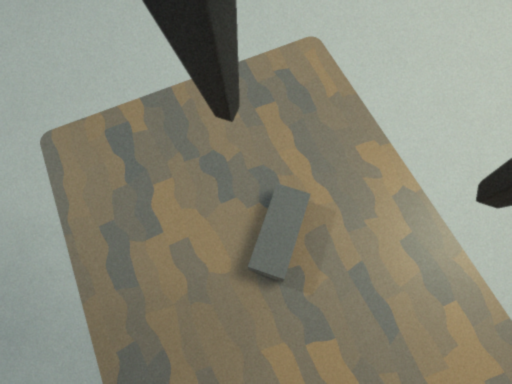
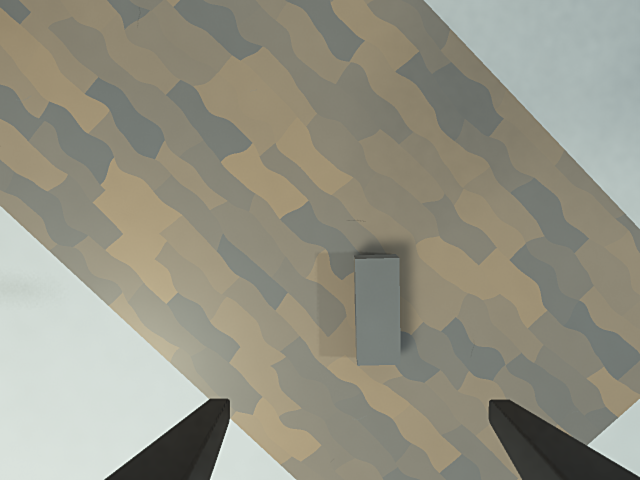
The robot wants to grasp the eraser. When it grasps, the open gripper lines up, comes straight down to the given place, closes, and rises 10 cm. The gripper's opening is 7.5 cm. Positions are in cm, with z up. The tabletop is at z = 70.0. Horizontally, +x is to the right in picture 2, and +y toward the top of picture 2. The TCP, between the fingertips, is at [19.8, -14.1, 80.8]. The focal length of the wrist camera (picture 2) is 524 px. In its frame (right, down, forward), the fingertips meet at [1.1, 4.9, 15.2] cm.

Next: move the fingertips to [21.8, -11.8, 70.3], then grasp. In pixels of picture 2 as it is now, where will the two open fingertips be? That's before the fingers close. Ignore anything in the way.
[308, 267] and [463, 267]

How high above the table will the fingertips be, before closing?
0.3 cm

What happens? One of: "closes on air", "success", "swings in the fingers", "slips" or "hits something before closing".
success

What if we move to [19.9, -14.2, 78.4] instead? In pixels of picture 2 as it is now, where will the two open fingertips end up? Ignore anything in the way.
[243, 379] and [467, 380]

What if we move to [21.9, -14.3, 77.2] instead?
[304, 370] and [514, 371]

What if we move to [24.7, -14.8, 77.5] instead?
[384, 385] and [597, 386]

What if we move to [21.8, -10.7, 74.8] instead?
[304, 259] and [495, 259]

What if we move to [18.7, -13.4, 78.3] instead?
[208, 356] and [432, 357]

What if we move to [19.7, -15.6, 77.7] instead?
[241, 411] and [454, 412]

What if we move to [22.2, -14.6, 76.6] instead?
[314, 370] and [517, 371]
